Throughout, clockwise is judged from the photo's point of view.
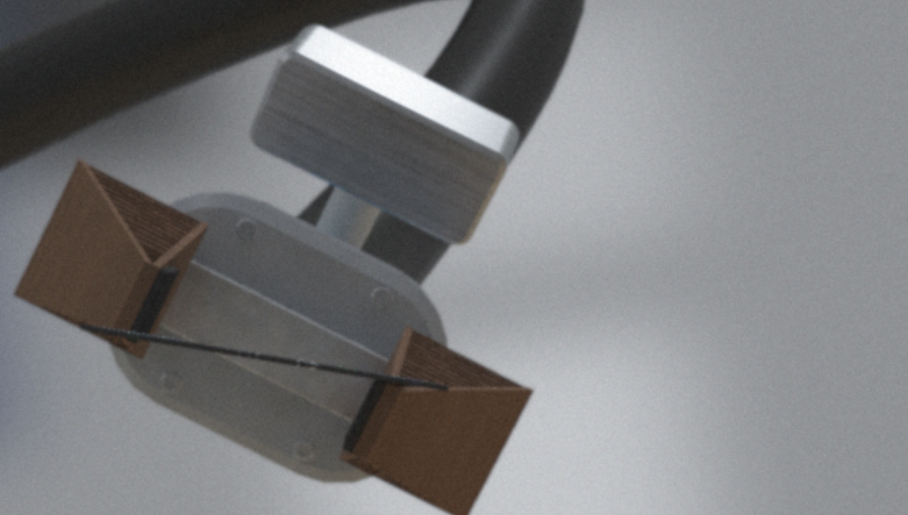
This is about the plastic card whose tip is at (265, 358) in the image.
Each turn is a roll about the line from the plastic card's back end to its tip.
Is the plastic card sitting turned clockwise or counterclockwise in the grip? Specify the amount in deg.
17° counterclockwise
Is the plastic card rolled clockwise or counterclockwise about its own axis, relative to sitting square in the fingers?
counterclockwise
